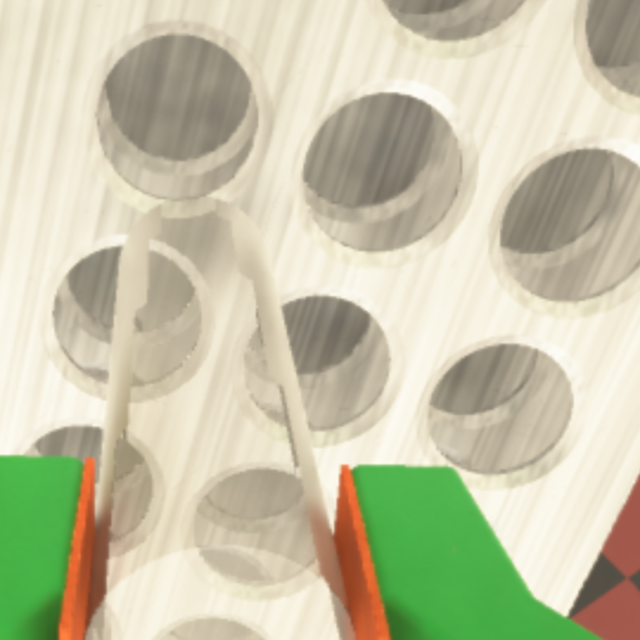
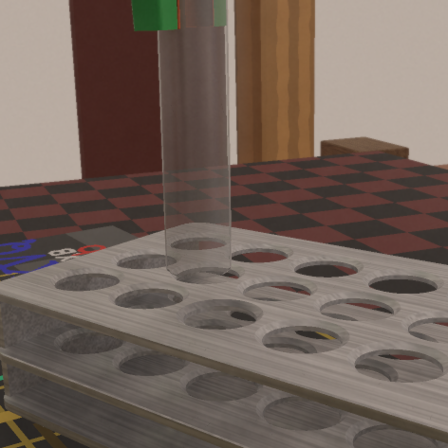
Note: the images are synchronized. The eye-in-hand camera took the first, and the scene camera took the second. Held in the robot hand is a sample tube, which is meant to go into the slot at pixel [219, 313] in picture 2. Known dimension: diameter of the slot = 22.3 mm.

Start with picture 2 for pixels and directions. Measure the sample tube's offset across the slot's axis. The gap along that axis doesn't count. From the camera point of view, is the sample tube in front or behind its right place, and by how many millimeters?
Behind, 13.9 mm

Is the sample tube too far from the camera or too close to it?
Too far from the camera, by 13.9 mm.

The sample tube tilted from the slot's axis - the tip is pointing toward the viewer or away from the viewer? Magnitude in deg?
0.9° toward

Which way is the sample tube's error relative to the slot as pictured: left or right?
Left

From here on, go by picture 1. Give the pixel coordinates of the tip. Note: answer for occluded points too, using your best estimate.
(194,268)

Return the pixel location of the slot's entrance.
(126,322)

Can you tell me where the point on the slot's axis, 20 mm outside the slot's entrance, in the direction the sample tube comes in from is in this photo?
(120,375)

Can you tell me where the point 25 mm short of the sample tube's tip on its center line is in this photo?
(198,336)

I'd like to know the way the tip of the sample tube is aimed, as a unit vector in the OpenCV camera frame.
[0.00, -0.52, 0.86]

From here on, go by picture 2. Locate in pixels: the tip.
(198,269)

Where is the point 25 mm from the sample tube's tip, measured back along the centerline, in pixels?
(196,191)

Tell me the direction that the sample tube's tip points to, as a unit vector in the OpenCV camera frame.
[0.02, 0.96, 0.27]

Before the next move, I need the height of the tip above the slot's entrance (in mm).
9.7

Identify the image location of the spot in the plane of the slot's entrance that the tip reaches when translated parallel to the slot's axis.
(199,298)

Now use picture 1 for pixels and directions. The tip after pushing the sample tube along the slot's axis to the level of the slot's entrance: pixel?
(194,246)
